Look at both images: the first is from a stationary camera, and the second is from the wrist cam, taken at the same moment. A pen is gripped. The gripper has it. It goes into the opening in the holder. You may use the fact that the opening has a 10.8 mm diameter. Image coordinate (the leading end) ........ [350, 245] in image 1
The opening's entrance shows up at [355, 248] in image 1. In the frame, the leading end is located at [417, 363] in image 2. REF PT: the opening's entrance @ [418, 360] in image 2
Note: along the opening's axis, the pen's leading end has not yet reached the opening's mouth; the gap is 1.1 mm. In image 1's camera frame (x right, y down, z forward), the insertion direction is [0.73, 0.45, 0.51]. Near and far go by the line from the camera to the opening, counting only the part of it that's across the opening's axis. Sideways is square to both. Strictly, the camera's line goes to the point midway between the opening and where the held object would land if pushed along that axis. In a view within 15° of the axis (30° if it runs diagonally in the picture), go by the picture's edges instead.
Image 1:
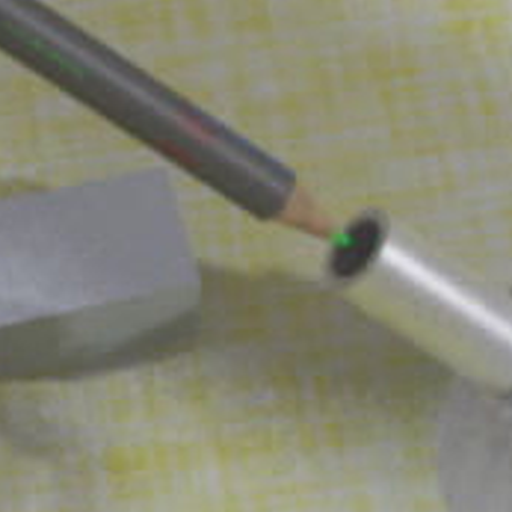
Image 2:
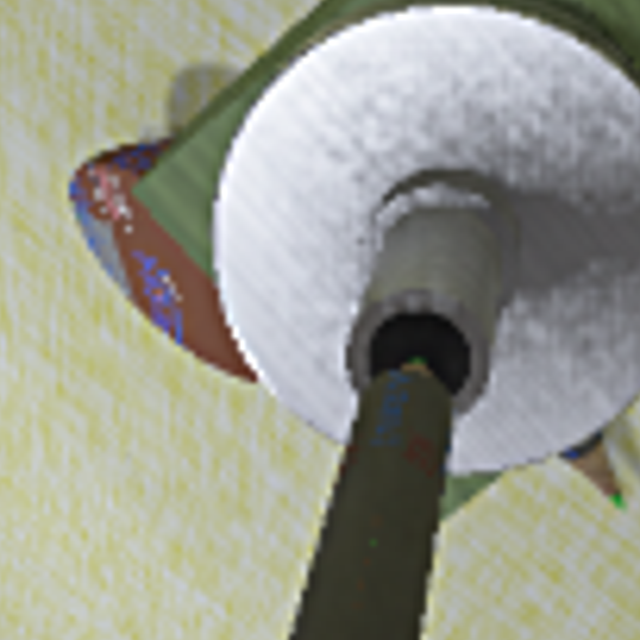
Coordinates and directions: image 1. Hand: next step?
It's lined up and straight, so guide it straight in.
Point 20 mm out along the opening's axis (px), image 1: [262, 186]
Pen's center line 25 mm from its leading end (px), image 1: [233, 167]
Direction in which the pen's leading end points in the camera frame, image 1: [0.73, 0.45, 0.51]
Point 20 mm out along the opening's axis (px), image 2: [404, 424]
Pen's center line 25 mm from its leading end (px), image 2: [399, 446]
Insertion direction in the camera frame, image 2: [0.01, -0.29, 0.96]
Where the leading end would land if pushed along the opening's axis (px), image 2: [418, 360]
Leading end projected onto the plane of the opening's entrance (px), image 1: [355, 248]
